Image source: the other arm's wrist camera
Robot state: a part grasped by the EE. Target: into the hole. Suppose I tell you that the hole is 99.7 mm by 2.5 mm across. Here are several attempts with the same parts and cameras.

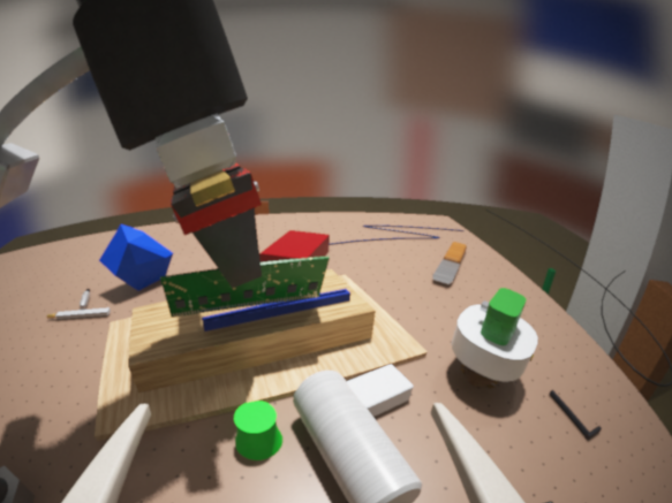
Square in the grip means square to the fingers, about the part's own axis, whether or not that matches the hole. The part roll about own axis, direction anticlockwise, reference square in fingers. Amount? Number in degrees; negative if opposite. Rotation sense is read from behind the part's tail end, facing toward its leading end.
-0.7
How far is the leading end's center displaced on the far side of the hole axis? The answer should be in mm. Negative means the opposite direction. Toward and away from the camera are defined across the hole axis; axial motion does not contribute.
-5.8
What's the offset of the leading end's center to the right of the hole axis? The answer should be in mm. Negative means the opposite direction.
-21.4
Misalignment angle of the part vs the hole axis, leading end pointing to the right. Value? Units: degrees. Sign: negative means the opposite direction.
-5.4
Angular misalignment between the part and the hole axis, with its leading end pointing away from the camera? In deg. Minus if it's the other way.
21.2
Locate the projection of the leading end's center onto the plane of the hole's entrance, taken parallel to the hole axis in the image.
(247, 310)

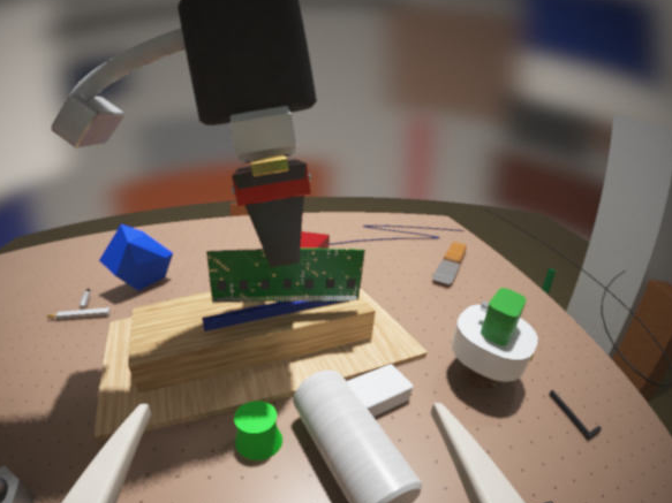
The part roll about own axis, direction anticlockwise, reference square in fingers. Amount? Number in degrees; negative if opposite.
-1.3
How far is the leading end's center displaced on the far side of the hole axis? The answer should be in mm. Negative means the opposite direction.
-0.5
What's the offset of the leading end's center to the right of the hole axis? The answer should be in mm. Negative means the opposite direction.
4.8
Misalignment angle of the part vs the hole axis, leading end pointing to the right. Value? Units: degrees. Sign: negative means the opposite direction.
-2.4
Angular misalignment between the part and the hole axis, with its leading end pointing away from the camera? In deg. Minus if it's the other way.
-0.1
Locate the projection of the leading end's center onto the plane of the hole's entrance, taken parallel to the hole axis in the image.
(286, 303)
